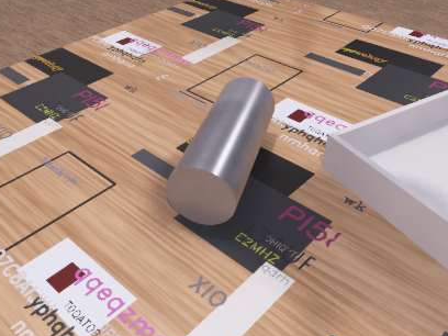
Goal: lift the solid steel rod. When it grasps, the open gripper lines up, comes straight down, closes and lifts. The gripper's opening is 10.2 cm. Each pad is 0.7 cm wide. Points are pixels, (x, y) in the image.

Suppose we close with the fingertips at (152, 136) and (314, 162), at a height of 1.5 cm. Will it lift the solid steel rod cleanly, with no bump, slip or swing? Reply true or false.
true
